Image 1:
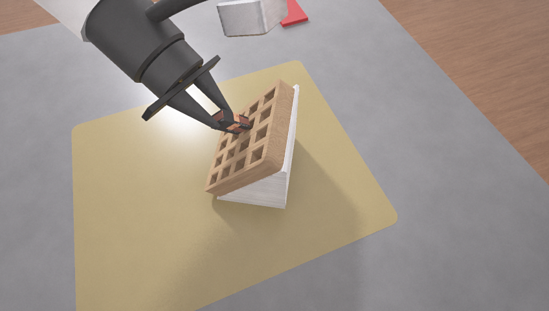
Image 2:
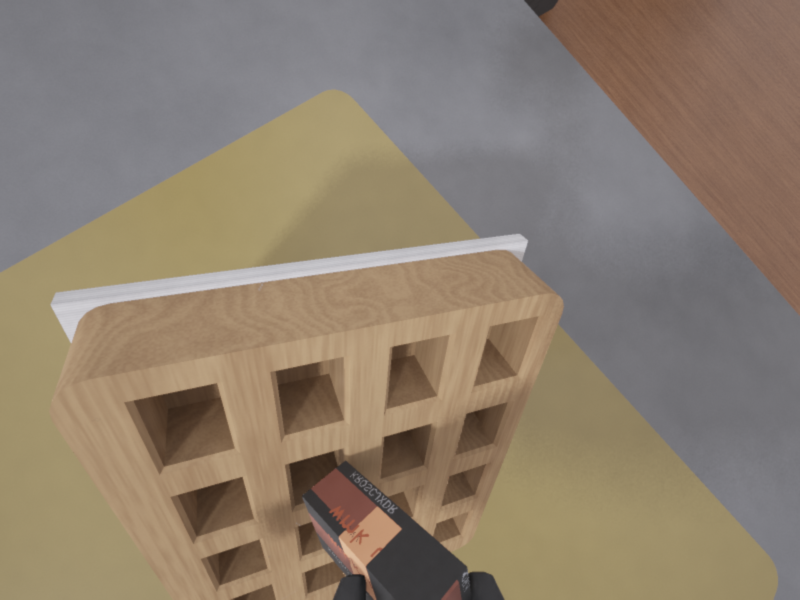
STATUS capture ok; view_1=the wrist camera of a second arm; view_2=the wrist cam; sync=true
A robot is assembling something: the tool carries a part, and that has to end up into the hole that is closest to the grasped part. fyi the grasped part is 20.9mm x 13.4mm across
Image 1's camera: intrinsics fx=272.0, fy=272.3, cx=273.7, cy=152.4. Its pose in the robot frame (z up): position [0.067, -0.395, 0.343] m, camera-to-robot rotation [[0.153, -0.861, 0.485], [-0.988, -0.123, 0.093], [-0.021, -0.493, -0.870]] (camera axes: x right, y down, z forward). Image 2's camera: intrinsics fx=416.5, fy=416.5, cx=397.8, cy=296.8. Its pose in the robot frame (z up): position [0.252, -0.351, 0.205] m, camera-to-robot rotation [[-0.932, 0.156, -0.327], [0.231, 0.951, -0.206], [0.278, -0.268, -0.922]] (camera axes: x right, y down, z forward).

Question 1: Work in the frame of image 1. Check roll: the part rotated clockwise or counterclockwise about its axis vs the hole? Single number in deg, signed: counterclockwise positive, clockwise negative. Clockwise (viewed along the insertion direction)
+7
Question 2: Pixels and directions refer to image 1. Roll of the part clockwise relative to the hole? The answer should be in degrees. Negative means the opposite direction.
-7
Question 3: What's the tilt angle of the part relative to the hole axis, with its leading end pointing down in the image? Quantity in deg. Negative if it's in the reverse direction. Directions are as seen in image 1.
-9
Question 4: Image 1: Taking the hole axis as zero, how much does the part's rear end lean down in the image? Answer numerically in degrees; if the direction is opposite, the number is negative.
+9
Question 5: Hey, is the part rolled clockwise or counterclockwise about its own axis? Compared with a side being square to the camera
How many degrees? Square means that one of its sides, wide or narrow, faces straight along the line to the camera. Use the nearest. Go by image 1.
Counterclockwise, 35°
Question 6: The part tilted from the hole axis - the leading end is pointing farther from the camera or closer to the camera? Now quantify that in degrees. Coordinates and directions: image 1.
Farther, 26°
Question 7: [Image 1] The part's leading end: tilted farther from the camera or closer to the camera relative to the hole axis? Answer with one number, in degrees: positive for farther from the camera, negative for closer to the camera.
+26
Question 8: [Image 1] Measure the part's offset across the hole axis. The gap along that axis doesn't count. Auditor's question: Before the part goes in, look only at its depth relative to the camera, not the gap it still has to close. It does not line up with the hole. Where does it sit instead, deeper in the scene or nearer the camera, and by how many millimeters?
Deeper in the scene, 1 mm
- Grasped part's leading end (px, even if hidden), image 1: (243, 126)
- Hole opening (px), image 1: (248, 126)
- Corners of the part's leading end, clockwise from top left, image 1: (236, 124), (248, 117), (250, 127), (237, 134)
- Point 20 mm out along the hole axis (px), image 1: (233, 118)
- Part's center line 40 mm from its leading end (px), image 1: (216, 118)
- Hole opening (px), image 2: (319, 480)
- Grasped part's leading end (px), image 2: (332, 503)
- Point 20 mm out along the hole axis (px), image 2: (338, 558)
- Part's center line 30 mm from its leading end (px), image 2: (413, 586)
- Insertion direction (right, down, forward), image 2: [-0.35, -0.58, 0.73]
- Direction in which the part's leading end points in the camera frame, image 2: [-0.68, -0.25, 0.69]
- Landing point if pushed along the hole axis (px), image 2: (327, 483)
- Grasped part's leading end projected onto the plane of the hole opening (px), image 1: (247, 128)
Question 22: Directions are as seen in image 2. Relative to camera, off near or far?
Far
